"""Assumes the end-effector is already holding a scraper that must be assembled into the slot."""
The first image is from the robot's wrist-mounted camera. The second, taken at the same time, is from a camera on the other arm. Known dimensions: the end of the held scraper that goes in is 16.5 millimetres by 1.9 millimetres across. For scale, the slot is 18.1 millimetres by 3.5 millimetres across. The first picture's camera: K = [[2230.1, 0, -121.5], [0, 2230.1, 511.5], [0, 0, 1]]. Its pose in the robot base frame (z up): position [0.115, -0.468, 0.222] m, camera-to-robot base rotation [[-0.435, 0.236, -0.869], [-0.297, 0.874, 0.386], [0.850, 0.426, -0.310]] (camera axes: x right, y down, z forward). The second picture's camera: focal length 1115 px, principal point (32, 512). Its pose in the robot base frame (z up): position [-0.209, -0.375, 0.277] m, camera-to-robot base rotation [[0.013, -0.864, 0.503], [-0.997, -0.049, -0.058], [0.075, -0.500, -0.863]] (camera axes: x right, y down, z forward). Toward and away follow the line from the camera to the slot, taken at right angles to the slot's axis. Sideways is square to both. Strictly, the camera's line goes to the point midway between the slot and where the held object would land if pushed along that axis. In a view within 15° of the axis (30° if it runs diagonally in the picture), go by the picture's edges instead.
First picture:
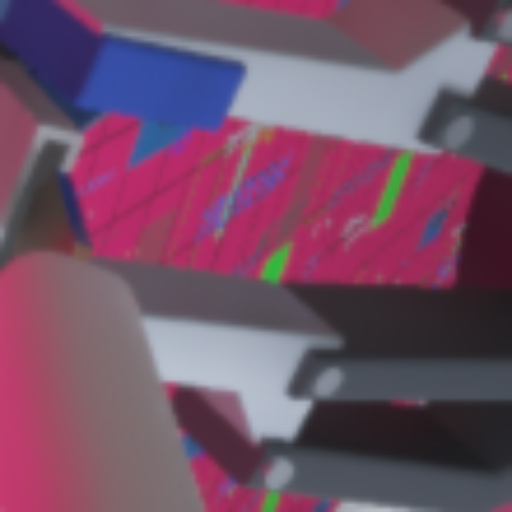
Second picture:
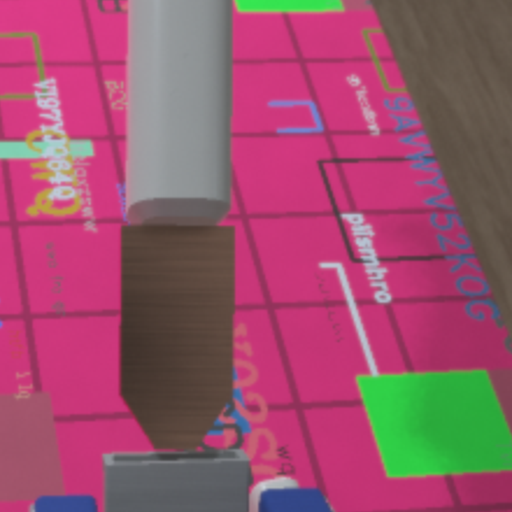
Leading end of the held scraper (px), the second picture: (175, 449)
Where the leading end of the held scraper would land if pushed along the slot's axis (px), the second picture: (175, 456)
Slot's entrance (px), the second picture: (175, 456)
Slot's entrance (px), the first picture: (27, 212)
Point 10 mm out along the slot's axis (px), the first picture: (61, 253)
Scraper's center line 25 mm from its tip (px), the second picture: (176, 278)
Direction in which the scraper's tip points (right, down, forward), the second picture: [-0.01, 1.00, -0.03]
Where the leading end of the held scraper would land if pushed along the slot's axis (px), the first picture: (25, 211)
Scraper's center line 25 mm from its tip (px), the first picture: (47, 293)
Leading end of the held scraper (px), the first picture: (29, 215)
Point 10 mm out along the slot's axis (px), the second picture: (176, 389)
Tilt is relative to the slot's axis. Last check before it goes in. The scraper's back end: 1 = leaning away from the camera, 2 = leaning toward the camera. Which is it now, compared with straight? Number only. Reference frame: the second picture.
1
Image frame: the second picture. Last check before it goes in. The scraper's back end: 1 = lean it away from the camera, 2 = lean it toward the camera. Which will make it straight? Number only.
2
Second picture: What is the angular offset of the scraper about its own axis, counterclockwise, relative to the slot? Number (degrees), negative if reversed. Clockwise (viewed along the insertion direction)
0
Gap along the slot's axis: 1 mm
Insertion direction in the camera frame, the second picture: [0.03, 0.95, 0.32]
